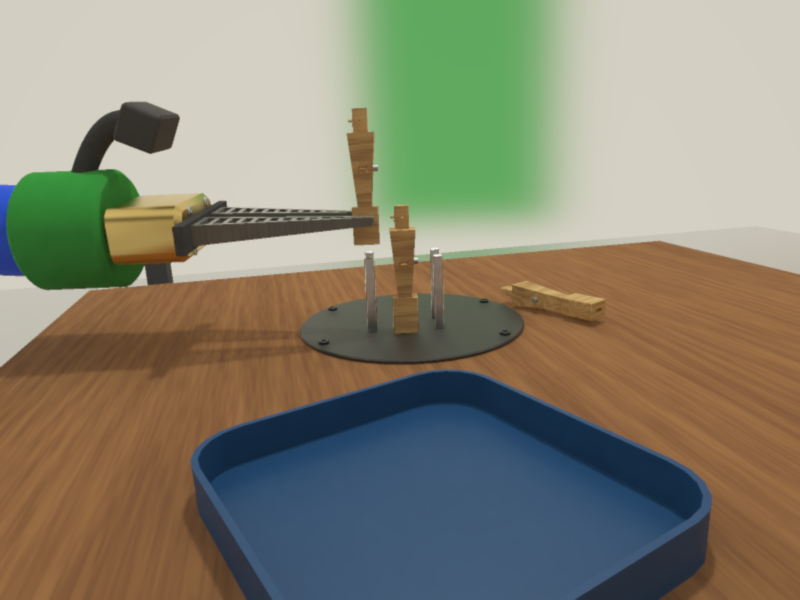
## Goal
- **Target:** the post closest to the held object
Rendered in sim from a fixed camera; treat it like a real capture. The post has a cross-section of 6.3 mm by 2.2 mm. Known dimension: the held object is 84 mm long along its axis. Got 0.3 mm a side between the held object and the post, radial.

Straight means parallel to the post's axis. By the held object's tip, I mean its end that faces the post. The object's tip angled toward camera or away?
toward
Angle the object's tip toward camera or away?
away
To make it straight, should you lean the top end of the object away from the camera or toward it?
toward
